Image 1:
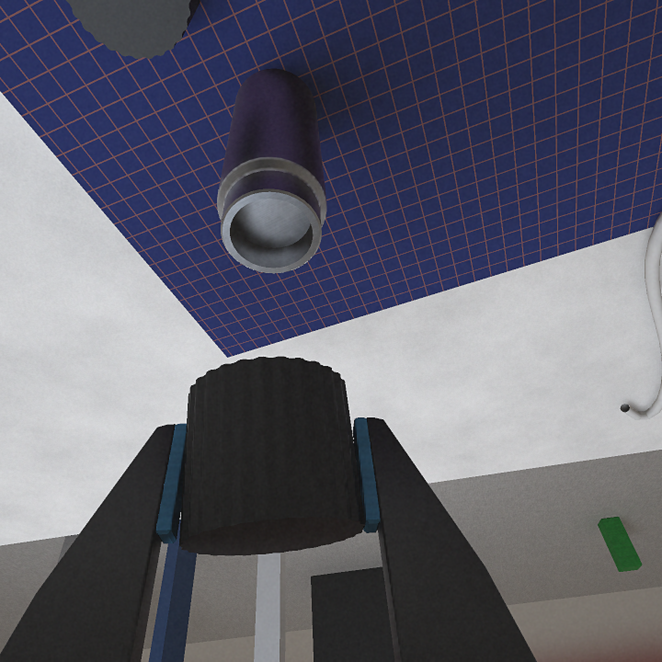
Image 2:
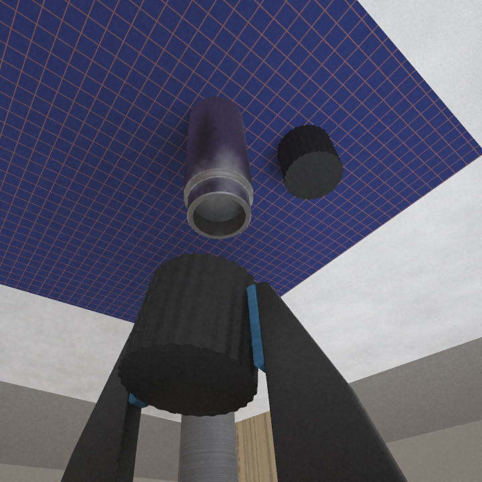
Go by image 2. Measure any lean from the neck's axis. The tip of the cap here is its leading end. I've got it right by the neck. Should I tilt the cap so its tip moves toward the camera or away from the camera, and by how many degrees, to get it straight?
Tip toward the camera, 7.3°
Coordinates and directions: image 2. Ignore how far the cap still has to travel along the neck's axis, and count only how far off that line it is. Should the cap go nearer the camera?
No
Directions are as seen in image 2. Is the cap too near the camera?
Yes
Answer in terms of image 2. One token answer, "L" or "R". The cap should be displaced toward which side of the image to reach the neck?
R
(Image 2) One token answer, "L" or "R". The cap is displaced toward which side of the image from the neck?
L
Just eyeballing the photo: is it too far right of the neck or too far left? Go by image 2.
It's too far left.
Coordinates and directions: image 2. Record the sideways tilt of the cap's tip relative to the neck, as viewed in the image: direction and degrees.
Right, 7.9°
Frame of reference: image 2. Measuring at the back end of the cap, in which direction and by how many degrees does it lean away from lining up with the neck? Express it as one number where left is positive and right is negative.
+7.9°
